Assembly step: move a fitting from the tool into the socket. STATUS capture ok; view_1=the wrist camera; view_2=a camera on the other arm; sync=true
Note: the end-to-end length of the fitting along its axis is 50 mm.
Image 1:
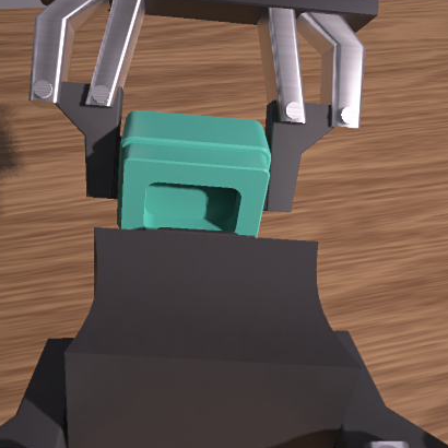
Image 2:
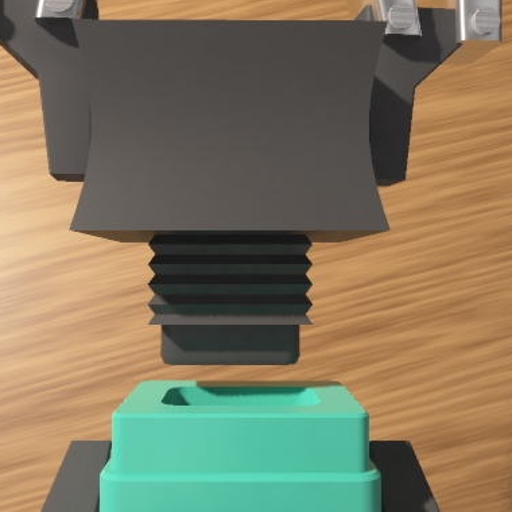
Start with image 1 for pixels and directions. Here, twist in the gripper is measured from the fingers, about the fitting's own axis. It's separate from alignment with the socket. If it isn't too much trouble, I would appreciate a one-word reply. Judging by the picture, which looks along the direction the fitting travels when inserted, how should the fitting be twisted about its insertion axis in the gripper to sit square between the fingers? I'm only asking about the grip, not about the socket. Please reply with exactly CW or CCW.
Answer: CCW

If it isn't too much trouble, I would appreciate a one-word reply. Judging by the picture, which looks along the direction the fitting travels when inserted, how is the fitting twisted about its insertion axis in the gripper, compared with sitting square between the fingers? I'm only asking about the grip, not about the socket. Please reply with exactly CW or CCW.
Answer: CW

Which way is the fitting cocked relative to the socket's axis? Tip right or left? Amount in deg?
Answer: 0.0°

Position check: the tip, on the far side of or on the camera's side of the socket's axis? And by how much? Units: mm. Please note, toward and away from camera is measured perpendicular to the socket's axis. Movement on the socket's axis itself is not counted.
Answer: 9 mm to the far side
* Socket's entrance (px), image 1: (191, 210)
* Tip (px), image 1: (195, 250)
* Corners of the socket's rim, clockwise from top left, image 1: (146, 181), (243, 188), (234, 237), (142, 230)
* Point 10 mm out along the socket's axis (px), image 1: (192, 235)
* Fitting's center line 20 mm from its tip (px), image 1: (196, 311)
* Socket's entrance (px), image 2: (240, 395)
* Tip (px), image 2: (230, 359)
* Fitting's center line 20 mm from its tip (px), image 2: (230, 240)
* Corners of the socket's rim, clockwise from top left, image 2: (169, 386), (311, 386), (322, 405), (158, 405)
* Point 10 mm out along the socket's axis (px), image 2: (240, 330)
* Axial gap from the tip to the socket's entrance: 4 mm
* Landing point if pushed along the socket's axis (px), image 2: (230, 384)
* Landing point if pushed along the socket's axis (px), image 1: (194, 239)
